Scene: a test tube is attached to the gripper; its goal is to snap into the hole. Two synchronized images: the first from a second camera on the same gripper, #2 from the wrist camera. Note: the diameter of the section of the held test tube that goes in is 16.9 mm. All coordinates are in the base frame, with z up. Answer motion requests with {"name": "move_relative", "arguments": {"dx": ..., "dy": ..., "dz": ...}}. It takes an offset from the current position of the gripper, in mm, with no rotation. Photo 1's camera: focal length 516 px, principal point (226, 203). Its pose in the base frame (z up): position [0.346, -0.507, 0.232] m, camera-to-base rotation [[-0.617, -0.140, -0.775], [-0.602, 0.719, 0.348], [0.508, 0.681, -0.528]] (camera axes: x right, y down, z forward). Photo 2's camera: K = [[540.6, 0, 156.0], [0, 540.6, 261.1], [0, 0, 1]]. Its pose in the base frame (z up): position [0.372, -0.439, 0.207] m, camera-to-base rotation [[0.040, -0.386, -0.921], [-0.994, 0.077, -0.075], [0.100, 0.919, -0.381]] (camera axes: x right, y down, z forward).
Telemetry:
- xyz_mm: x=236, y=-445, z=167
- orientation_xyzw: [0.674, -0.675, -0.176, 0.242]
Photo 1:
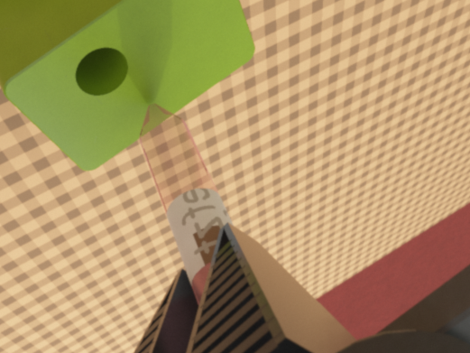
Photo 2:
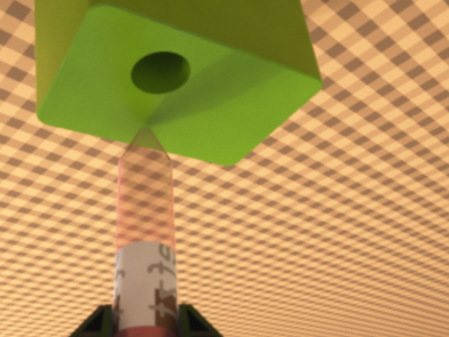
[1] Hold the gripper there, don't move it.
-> {"name": "move_relative", "arguments": {"dx": 0, "dy": 0, "dz": 0}}

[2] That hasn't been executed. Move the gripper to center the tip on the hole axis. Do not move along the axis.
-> {"name": "move_relative", "arguments": {"dx": 24, "dy": -4, "dz": 0}}
